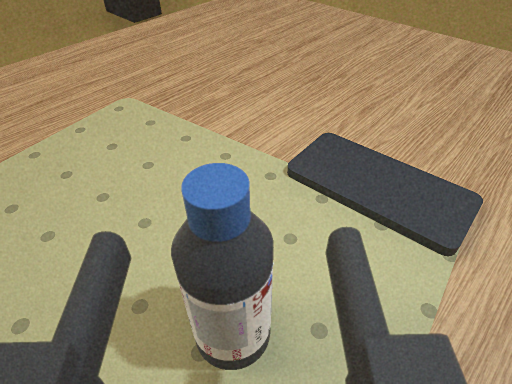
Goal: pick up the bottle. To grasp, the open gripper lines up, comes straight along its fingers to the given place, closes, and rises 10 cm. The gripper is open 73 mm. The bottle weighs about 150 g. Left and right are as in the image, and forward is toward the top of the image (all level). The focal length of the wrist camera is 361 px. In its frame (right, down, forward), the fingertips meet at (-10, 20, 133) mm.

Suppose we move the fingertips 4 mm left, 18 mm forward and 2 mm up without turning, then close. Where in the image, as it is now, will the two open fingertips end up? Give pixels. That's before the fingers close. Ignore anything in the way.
(127, 208) and (310, 205)

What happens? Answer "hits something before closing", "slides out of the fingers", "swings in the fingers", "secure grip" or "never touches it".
slides out of the fingers
